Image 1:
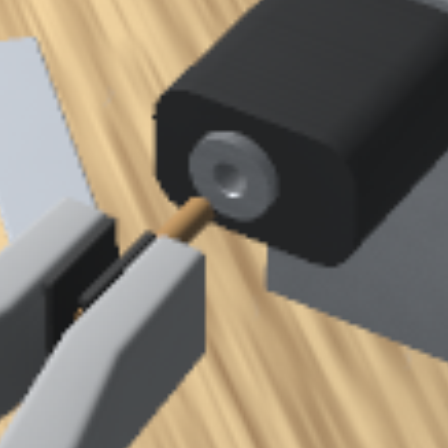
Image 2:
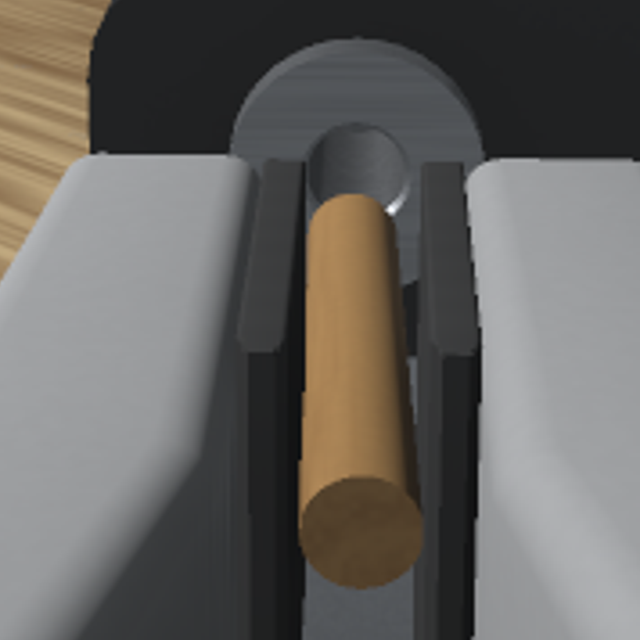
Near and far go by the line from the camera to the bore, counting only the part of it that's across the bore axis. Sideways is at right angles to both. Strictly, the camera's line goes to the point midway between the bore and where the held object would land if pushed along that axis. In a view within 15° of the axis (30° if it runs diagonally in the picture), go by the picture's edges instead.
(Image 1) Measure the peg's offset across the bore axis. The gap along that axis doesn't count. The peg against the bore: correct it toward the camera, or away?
toward the camera
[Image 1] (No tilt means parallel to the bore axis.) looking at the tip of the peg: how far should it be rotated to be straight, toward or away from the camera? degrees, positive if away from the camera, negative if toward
-2°
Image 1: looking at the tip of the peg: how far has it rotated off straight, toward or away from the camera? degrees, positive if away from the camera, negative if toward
+2°
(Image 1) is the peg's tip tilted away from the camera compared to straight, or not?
yes
